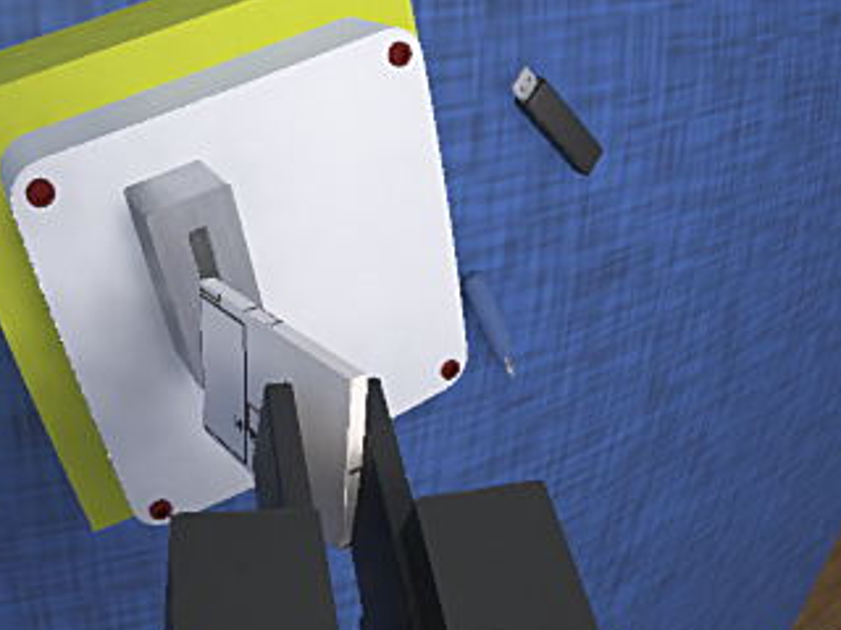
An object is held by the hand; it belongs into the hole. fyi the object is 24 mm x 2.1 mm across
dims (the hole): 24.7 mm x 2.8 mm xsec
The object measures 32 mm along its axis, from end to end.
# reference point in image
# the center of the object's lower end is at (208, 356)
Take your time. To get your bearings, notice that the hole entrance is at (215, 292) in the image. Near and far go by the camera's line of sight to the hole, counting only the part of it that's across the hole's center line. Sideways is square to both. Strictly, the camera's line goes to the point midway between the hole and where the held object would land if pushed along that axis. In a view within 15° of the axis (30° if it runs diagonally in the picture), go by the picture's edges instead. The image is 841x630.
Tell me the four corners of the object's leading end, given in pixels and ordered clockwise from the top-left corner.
(198, 280), (212, 276), (216, 426), (203, 430)
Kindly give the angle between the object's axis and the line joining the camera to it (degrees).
40 deg
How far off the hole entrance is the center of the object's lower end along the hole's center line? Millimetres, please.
27 mm
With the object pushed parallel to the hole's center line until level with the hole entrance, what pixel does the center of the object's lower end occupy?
(151, 279)
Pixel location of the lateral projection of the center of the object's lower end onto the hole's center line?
(281, 368)
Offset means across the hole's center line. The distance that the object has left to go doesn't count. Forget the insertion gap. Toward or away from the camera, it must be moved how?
Away from the camera
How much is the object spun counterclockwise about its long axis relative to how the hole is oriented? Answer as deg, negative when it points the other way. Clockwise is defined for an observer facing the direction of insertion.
-14
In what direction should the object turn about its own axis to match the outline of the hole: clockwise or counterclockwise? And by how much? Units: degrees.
Counterclockwise, 14 deg
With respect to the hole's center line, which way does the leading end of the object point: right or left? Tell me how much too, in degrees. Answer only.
Left, 9 deg
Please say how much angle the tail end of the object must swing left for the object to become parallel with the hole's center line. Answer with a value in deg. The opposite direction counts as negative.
9
